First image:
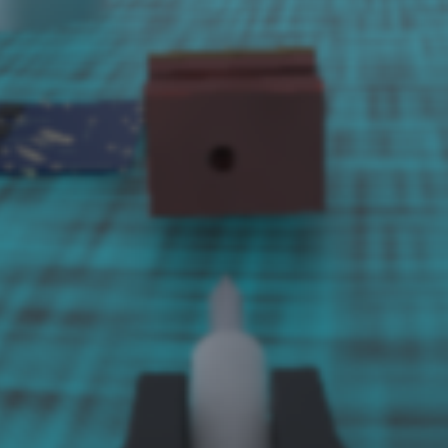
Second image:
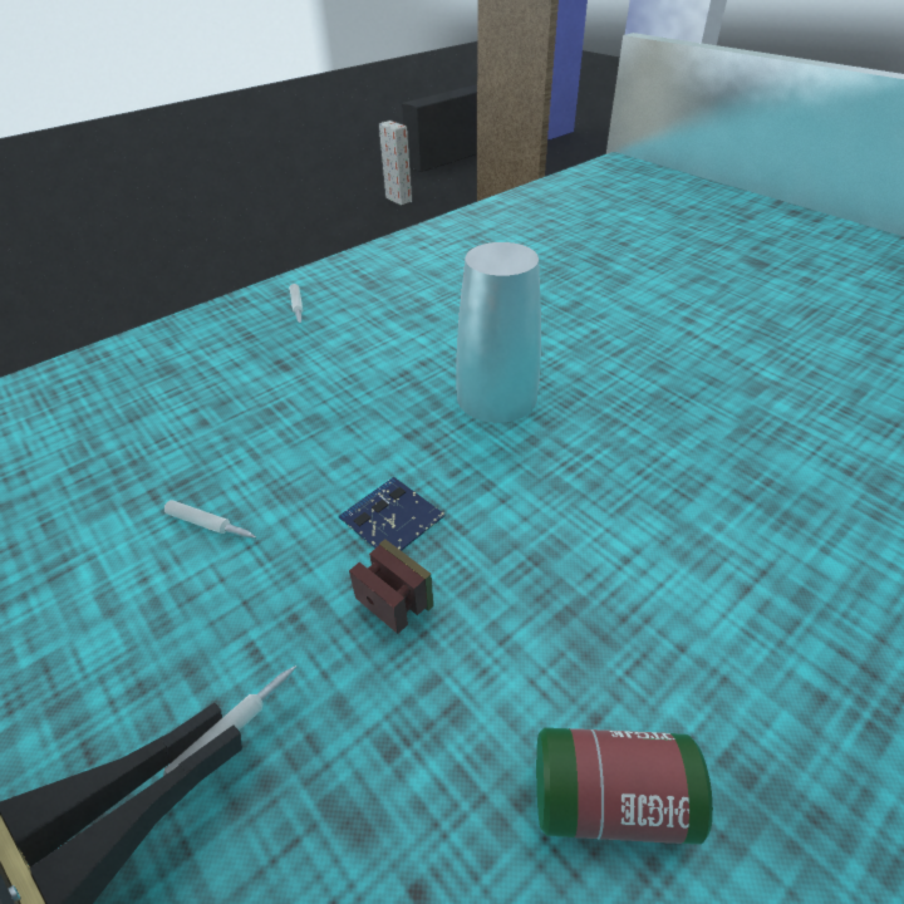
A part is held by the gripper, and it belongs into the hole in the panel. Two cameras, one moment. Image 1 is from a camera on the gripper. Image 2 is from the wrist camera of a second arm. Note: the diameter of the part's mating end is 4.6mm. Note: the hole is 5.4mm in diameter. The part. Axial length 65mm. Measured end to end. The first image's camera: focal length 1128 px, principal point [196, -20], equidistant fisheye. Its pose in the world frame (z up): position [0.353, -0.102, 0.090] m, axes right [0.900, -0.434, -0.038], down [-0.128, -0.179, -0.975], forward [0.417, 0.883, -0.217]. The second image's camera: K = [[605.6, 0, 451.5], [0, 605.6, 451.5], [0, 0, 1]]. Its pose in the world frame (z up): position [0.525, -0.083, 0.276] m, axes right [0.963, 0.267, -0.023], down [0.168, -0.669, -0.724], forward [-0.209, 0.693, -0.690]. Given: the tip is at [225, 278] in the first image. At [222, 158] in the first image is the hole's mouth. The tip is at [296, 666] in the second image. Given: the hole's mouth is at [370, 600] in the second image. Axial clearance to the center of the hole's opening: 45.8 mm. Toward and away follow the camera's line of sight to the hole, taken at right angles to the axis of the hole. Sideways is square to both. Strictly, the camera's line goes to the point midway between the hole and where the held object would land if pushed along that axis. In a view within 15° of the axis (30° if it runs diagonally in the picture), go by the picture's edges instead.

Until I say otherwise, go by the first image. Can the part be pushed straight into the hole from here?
Yes. It's lined up and straight, so guide it straight in.
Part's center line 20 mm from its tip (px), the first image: [228, 352]
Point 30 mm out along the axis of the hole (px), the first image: [224, 230]
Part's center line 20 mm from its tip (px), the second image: [259, 698]
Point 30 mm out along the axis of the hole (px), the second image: [323, 642]
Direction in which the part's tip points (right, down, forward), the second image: [0.67, -0.53, 0.53]
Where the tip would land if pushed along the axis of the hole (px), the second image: [369, 600]
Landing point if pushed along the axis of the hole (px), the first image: [221, 158]
